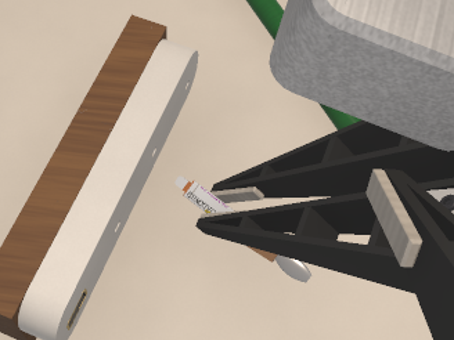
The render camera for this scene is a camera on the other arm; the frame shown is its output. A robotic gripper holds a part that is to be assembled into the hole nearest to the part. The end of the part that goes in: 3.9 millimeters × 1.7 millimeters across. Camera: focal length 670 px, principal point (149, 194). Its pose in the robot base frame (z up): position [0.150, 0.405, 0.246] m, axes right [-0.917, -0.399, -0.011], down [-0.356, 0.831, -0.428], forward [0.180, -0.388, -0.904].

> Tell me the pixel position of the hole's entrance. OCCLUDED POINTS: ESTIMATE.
(154, 152)
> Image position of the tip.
(177, 179)
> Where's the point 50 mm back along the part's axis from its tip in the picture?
(286, 261)
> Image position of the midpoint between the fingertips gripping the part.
(209, 208)
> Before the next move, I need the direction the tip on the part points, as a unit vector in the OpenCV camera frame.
[-0.76, -0.59, 0.25]
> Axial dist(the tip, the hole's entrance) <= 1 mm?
No
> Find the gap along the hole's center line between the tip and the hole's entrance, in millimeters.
12.4 mm
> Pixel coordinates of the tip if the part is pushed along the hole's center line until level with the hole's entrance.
(146, 167)
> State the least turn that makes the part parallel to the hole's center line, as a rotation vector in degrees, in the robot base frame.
[0, 2, 17]
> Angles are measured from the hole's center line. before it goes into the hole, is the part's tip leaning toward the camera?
no
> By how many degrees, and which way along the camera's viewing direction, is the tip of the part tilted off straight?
6° away from the camera
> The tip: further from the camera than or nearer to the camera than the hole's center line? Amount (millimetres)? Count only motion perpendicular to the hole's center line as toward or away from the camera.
Unclear from this view: somewhere between 11.0 mm nearer and 1.0 mm further. A closer look or another angle would help.
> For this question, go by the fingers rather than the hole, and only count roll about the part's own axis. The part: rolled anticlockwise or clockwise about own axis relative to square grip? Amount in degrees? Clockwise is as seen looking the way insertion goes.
Unclear from this view: somewhere between 16° clockwise and 46° anticlockwise. A closer look or another angle would help.
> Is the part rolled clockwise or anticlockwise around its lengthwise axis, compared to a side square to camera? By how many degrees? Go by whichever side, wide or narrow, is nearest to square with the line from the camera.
Unclear from this view: probably between 44° clockwise and 17° anticlockwise. I'd look again from closer, or from another side.
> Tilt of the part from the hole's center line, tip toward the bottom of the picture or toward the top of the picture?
Up
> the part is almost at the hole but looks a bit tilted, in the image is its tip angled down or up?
its tip is angled up.
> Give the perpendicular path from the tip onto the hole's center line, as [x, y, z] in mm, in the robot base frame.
[0.0, -7.4, -0.4]
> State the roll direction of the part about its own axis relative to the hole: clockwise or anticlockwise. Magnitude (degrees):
Unclear from this view: probably between 11° anticlockwise and 73° anticlockwise. I'd look again from closer, or from another side.
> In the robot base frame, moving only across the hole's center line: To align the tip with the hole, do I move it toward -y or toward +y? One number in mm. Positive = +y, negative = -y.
-7.4
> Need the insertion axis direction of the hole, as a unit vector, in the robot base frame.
[1.00, 0.00, 0.00]
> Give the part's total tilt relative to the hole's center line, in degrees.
17°
